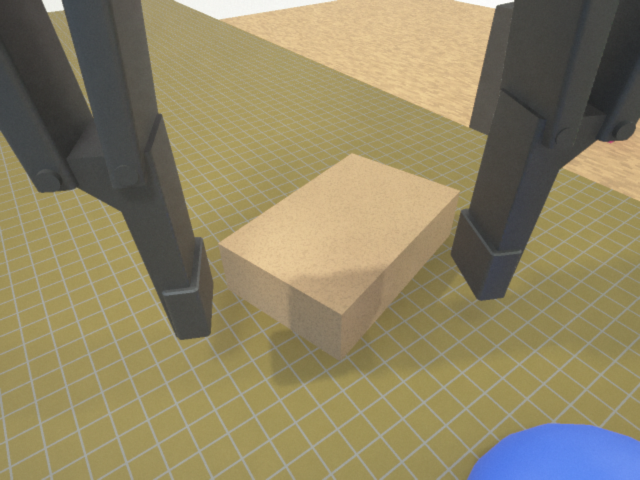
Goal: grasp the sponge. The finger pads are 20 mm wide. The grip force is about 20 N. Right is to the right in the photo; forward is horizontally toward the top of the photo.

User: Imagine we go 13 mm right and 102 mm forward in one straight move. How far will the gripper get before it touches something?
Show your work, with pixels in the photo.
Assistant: Path of the gripper's tip: [341, 291] to [359, 144]
Height above the table: 31 mm to 31 mm
Nothing is in the way.
Answer: All the way
